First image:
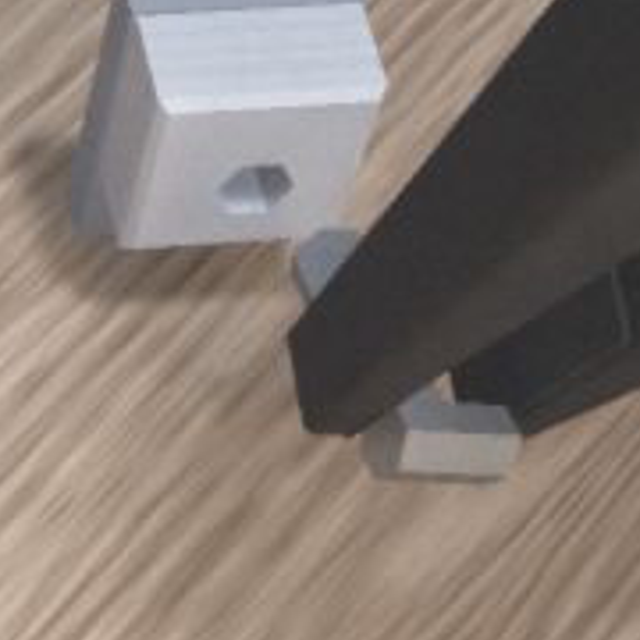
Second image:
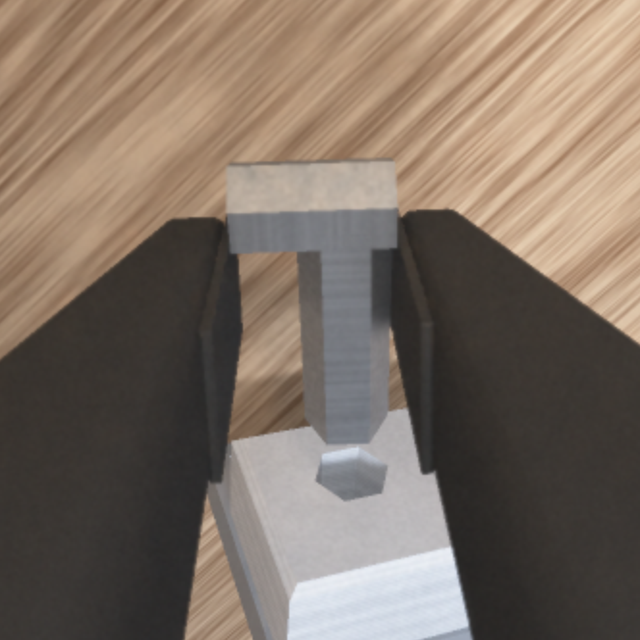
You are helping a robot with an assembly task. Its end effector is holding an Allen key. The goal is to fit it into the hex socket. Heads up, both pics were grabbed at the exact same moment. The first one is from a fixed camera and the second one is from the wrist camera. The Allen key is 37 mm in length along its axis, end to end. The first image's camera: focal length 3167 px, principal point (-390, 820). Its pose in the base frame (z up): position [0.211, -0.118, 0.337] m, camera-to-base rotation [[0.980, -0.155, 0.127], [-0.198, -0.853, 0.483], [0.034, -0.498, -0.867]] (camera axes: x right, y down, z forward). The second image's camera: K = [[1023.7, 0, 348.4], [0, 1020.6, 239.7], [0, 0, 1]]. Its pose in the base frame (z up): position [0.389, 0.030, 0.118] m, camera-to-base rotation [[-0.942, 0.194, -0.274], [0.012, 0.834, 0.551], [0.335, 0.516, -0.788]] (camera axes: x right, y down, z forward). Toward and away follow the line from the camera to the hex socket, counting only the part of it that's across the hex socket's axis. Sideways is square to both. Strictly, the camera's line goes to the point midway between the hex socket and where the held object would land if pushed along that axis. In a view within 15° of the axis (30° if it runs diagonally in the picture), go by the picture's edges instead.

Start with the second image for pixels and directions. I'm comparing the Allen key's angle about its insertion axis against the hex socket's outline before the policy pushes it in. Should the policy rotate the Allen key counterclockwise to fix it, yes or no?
Yes.
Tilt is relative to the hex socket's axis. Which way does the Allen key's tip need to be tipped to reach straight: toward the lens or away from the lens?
Toward the lens, by 7°.
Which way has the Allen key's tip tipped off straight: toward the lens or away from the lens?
Away from the lens, by 7°.
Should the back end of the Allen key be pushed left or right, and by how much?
Right, 4°
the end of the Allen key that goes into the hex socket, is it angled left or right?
right
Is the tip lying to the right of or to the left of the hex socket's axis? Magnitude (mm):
1 mm left
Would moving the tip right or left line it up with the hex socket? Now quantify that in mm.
1 mm right
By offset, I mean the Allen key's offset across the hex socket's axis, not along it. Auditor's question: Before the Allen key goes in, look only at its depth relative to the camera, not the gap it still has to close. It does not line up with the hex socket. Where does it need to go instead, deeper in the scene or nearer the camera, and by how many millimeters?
Deeper in the scene, 7 mm
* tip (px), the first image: (323, 250)
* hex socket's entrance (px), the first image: (254, 189)
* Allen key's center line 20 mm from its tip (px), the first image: (380, 366)
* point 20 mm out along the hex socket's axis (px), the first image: (288, 310)
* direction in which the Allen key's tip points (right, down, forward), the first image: [-0.22, -0.80, 0.55]
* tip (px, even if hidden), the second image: (346, 419)
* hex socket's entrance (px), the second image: (351, 473)
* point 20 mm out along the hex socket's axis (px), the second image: (363, 355)
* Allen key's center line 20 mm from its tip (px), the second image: (345, 295)
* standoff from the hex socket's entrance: 16 mm
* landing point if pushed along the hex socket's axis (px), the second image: (337, 511)
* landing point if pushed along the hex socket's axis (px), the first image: (295, 155)
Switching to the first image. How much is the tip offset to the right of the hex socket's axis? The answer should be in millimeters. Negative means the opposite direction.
6
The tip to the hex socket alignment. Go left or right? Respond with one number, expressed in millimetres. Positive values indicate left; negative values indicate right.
6
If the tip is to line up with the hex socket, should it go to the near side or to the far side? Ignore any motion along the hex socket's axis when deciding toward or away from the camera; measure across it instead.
far side
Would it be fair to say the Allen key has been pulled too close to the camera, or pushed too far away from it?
pulled
